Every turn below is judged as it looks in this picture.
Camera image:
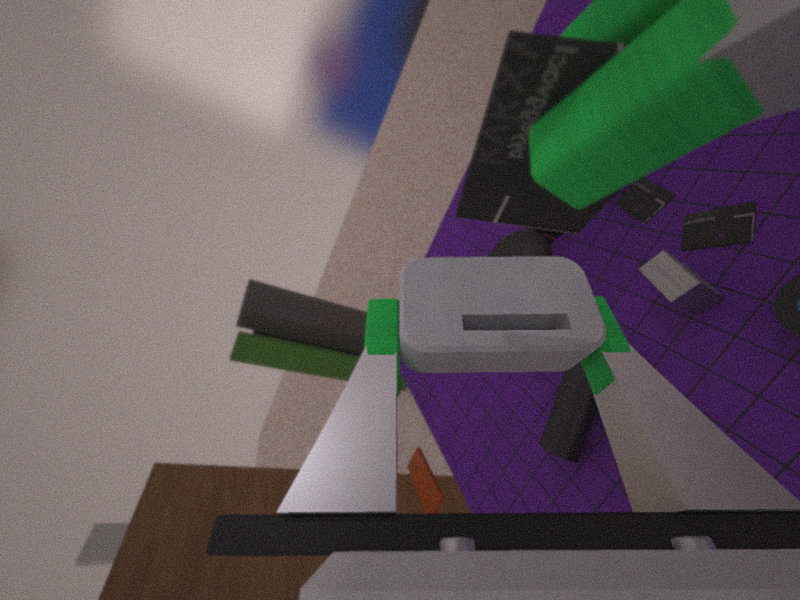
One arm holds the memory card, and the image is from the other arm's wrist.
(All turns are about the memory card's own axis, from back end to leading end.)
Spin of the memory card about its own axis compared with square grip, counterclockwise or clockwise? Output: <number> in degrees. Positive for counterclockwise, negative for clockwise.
-2.1
